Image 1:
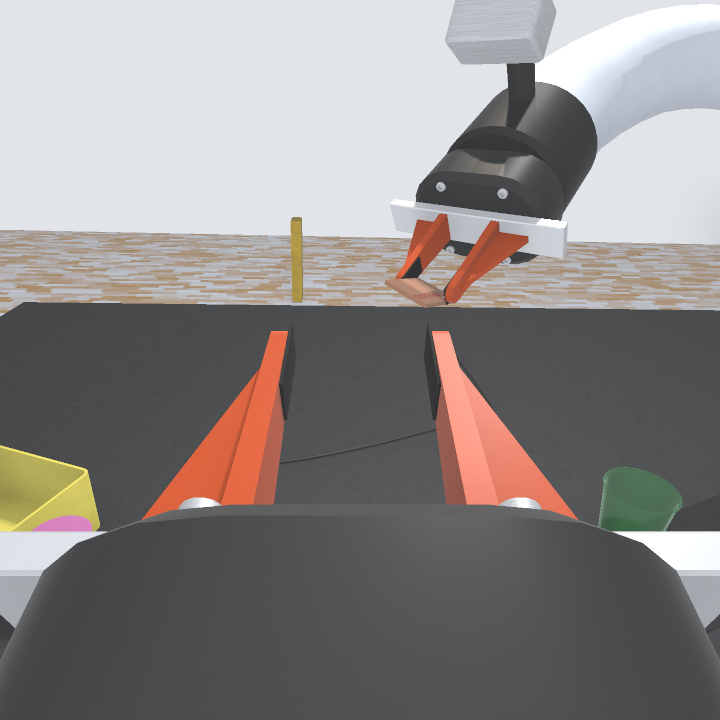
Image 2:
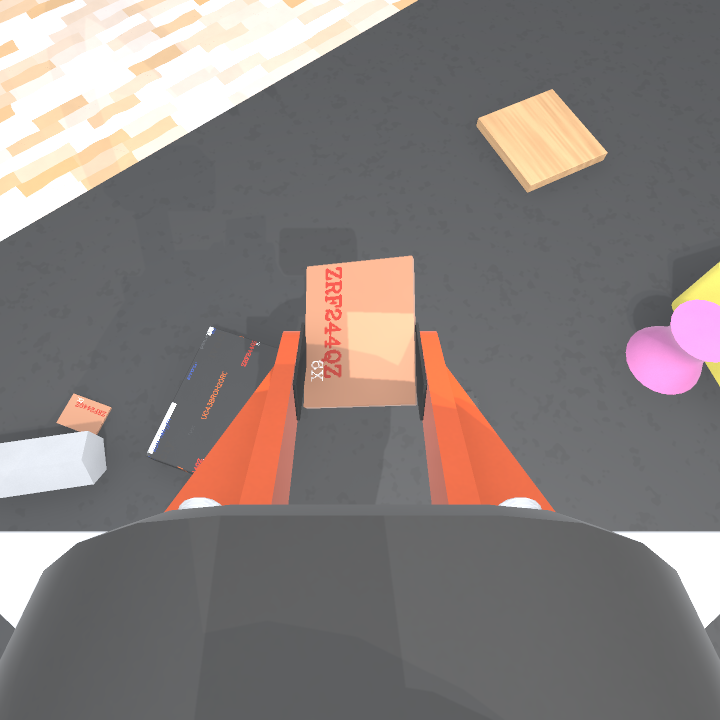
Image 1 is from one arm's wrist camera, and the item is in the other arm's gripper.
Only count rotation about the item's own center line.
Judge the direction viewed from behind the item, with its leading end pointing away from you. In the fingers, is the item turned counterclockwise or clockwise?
counterclockwise
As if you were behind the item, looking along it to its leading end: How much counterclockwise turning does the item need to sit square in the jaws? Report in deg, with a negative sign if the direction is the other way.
-15.0
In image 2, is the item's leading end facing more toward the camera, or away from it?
away
